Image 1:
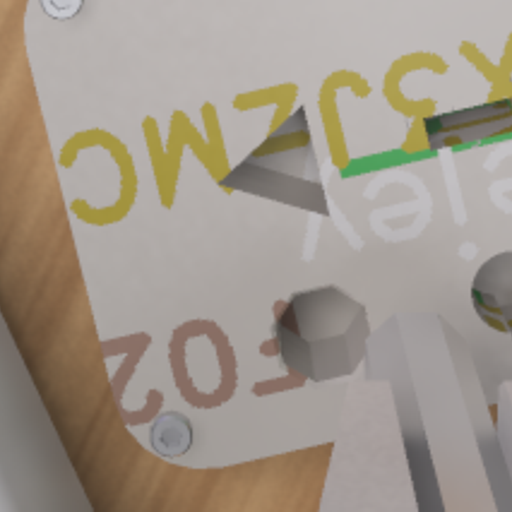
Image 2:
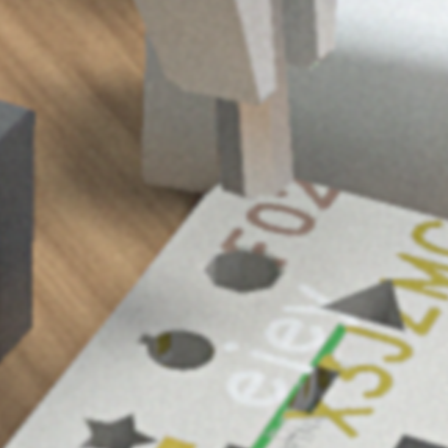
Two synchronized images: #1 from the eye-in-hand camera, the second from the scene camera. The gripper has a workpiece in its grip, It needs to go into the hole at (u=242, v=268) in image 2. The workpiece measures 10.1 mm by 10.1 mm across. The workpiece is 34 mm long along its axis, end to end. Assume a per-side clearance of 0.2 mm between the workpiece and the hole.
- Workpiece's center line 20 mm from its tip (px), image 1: (445, 475)
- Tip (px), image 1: (414, 358)

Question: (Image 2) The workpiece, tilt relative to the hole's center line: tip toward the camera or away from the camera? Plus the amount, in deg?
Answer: Toward, 3.4°

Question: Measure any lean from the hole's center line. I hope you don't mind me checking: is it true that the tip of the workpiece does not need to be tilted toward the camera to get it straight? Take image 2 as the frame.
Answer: Yes
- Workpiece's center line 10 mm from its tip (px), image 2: (251, 116)
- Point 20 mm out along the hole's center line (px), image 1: (339, 414)

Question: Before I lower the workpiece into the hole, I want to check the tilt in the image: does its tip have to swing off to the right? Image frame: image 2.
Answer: No

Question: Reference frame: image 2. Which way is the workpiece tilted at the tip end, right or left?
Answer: Right
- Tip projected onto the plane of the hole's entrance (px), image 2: (250, 309)
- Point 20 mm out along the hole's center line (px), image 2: (247, 152)
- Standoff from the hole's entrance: 22.1 mm
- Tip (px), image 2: (255, 179)
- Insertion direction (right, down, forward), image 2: [0.00, 0.91, 0.42]
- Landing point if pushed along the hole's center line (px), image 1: (389, 278)

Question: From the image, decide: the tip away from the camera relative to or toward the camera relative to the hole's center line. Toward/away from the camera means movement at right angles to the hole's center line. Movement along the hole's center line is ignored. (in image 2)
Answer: Toward

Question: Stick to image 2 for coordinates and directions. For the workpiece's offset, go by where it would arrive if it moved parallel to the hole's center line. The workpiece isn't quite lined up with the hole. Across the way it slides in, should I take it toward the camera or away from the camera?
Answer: away
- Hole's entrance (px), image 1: (324, 336)

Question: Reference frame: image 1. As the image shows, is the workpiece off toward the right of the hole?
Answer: Yes
